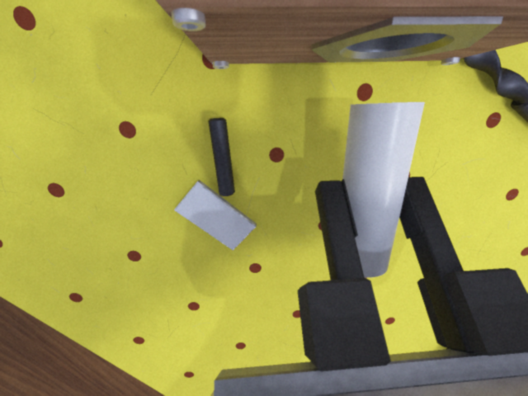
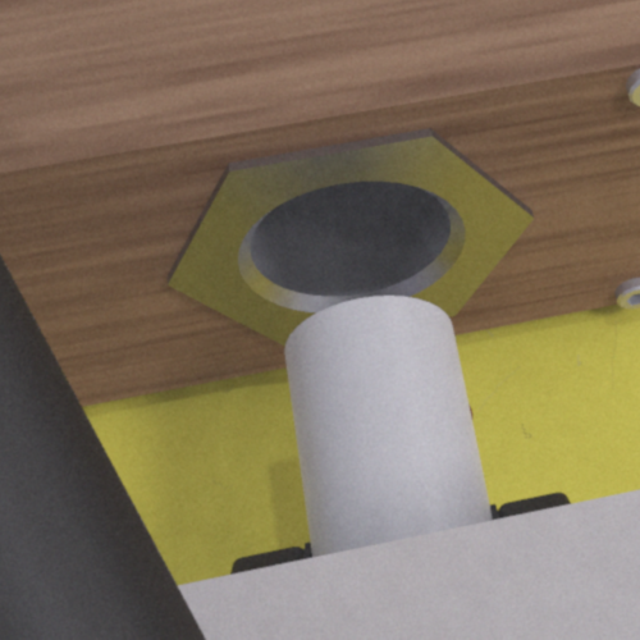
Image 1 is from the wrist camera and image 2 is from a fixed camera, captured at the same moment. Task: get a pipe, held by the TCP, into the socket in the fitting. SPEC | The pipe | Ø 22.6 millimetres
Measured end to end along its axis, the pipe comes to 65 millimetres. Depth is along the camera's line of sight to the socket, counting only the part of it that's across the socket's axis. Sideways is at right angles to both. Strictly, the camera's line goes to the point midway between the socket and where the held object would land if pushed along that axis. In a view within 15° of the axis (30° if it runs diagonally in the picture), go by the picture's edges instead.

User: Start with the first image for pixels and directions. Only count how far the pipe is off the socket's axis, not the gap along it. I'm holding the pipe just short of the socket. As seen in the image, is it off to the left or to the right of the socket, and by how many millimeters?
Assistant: To the right, 0.7 mm
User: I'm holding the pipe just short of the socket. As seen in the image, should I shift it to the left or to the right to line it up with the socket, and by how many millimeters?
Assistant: To the left, 0.7 mm
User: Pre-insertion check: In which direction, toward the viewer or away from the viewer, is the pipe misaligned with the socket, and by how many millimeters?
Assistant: Toward the viewer, 1.2 mm
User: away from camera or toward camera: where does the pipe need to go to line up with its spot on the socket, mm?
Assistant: away from camera, 1.2 mm
